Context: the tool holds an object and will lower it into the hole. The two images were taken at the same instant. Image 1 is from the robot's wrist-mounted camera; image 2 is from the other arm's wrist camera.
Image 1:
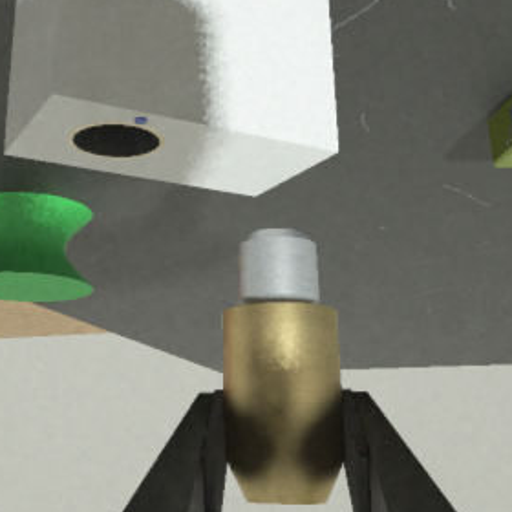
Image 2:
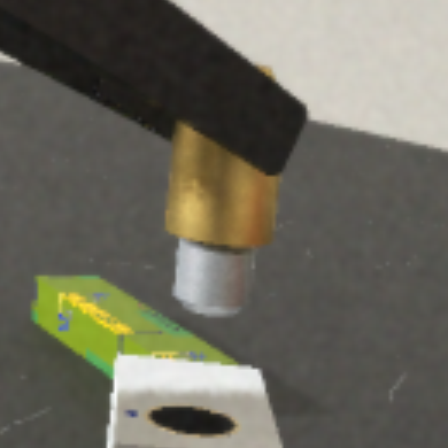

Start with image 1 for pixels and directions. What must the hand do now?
Shift the object 27.4 mm left and 18.6 mm towards the camera. Then slide it straight in.
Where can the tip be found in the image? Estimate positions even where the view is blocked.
(276, 235)
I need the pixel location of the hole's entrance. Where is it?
(116, 141)
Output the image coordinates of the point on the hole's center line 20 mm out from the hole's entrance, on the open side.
(112, 260)
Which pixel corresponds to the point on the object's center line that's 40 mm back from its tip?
(285, 471)
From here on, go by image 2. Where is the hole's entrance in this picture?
(192, 420)
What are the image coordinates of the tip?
(210, 308)
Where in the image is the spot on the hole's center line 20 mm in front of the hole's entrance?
(206, 302)
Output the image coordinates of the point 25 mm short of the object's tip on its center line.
(225, 173)
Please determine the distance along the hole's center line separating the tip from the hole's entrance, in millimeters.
10.9 mm
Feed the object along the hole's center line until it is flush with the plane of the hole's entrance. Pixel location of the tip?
(203, 366)
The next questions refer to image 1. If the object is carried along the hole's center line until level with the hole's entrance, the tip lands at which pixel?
(274, 178)
